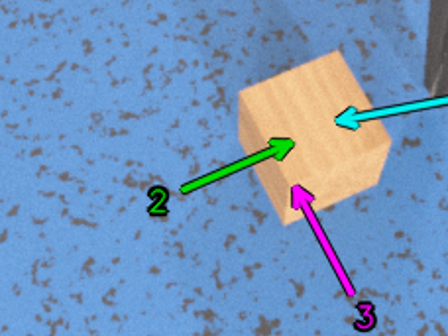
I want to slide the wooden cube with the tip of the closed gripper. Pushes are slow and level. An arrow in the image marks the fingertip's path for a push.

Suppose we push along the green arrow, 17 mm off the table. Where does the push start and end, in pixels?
From [183, 189] to [289, 143]

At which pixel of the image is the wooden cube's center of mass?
[310, 139]

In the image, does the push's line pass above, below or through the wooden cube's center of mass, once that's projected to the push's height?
Through it

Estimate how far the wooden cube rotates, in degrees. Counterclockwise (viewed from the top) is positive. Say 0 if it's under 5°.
0
